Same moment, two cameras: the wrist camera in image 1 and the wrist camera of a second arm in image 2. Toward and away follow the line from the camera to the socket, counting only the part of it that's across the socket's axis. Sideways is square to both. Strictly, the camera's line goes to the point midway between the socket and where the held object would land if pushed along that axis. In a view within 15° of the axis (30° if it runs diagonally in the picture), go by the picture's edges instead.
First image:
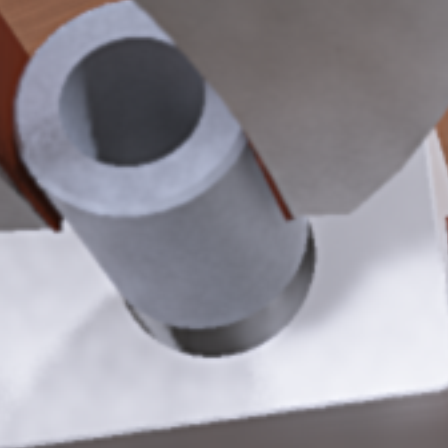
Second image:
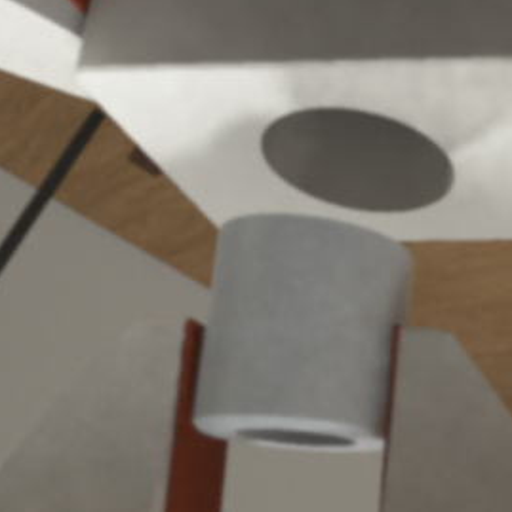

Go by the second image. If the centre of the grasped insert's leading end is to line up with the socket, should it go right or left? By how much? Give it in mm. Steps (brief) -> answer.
Leading end at (319, 248), socket at (360, 164)
Gap along the axis ≈ 13.2 mm
Pushed straight in, it lands at (332, 154)
Its miss has a component of 28.8 px left
Scale that way ≈ 8.52 px/mm
Offset = 28.8 / 8.52 = 3.4 mm
Answer: 3.4 mm right
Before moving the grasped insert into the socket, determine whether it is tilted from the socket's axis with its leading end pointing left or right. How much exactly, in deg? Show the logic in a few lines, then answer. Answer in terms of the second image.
Leading end at (319, 248)
20 mm back along its center line: (300, 412)
If it were straight, that would be at (297, 406)
The difference has a component of 3.4 px right
At about 9.36 px/mm, that's 3.4 / 9.36 = 0.4 mm
Its rear end leans asin(0.4 / 20) = 1° that way, so its leading end points left
Answer: 1° left
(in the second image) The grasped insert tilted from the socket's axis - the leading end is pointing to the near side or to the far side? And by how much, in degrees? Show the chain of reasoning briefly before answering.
If it were straight, the grasped insert would be seen about 63° from end-on
It's seen about 72° from end-on
Its rear end leans 72 - 63 = 9° to the far side, so its leading end points to the near side
Answer: 9° to the near side
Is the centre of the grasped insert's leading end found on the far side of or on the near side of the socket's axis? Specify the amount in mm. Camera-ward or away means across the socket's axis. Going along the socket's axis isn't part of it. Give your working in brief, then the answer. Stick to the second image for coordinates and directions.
The second image: leading end at (319, 248), socket at (360, 164)
The first image: leading end at (204, 232), socket at (215, 258)
Let g be the gap along the axis, d the offset away from the second image's camera, and s the offset to the right in the second image
s ≈ -3.4 mm
In the second image it looks 10.6 mm out along the axis: 0.85 g + 0.52 d + 0.01 s = 10.6
In the first image it looks 0.9 mm across the axis (right is positive): 0.83 d - 0.55 s = 0.9
Solving: g = 13.2 mm, d = -1.2 mm
Answer: 1.2 mm to the near side
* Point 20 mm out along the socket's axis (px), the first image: (155, 188)
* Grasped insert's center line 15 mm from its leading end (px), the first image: (160, 152)
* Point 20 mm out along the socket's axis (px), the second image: (341, 308)
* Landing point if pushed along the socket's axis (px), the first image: (239, 275)
